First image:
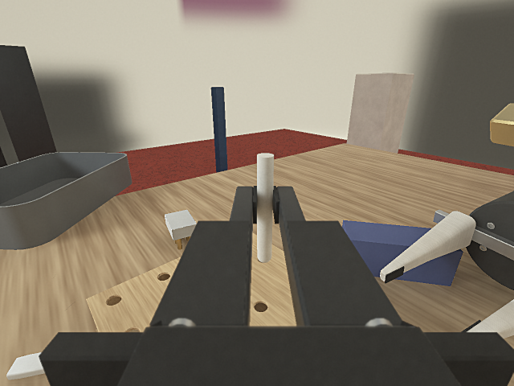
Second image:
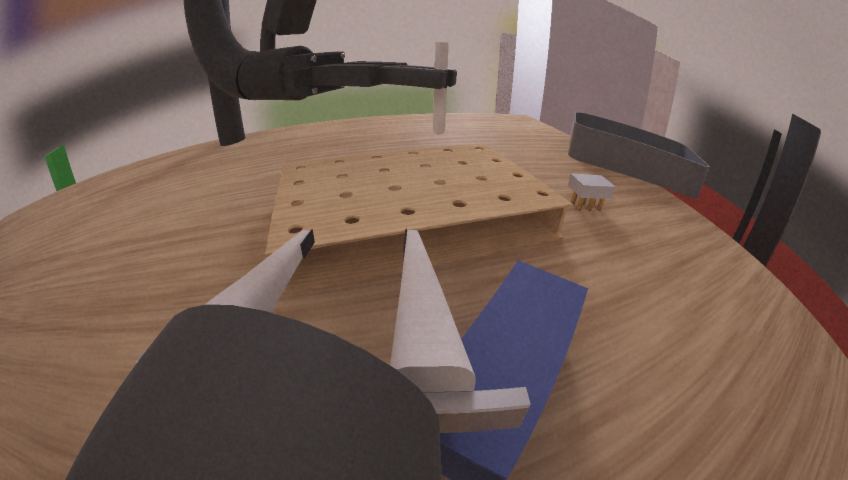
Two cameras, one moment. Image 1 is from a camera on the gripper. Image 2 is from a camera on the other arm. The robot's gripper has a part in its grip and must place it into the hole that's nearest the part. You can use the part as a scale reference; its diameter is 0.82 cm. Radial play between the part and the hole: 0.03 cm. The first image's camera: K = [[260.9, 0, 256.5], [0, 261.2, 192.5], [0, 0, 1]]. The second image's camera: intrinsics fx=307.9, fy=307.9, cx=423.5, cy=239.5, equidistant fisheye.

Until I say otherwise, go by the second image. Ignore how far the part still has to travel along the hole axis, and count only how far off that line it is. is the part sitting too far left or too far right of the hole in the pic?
too far left
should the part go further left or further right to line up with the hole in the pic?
further right
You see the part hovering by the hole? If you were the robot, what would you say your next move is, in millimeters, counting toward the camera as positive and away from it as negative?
-1.0 mm
